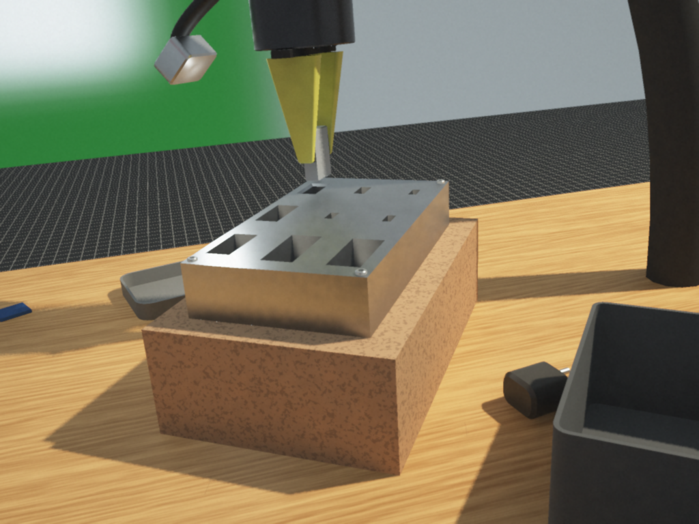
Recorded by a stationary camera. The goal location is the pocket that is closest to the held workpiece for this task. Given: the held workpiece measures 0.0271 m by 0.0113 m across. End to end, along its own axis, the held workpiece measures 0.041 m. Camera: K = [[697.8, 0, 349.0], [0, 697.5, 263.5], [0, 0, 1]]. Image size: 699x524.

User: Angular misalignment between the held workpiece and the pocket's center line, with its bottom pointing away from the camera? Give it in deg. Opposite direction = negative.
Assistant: -2
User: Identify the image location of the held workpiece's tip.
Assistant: [318, 177]
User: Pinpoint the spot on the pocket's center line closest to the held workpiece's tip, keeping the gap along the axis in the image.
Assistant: [312, 177]
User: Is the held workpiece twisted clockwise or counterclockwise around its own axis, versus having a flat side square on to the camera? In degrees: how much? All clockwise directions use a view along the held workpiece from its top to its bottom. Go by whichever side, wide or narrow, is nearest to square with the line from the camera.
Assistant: 25° clockwise
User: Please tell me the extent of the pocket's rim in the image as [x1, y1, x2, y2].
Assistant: [299, 184, 326, 193]
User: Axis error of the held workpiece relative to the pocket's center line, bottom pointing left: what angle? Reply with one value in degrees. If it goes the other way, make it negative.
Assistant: -1
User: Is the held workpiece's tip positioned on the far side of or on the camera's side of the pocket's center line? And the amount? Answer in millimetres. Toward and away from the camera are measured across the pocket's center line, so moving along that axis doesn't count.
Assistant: Unclear from this view: somewhere between 11.0 mm to the camera's side and 4.0 mm to the far side. A closer look or another angle would help.
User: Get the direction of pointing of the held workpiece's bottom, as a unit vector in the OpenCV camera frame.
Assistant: [0.08, 0.94, 0.32]
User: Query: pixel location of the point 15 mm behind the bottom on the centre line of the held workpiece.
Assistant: [317, 159]
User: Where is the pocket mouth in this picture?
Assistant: [313, 188]
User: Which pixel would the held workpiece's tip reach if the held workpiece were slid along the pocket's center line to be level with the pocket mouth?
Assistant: [319, 188]
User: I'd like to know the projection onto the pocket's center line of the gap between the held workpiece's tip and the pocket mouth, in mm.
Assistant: 9.4
